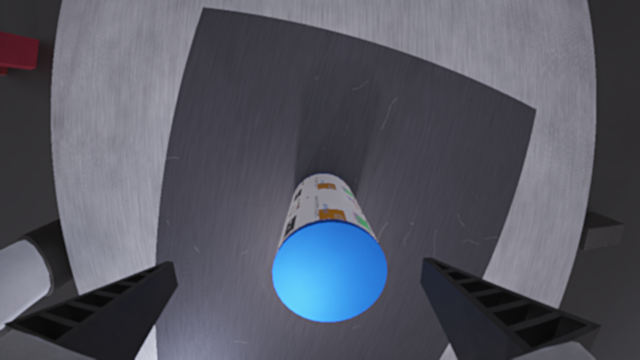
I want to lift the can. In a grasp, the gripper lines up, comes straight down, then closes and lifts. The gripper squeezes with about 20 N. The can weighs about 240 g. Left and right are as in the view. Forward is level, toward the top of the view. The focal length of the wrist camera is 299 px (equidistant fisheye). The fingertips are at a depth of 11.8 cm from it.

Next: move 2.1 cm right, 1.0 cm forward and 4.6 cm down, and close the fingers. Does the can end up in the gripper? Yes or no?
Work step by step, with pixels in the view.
Open fingertips: [241, 222] and [430, 216]
Their height above the table: 10.1 cm
Way in: clear.
The fingers overlap it by 3.3 cm from their tips.
Width at the pads: 5.0 cm
Once gripped, the pads press on it about 20° from head-on.
Weight: about 240 g
Center of mass: [325, 228], 1.6 cm horizontally from the middle of where it's gripped
The pads can hold that.
Answer: Yes
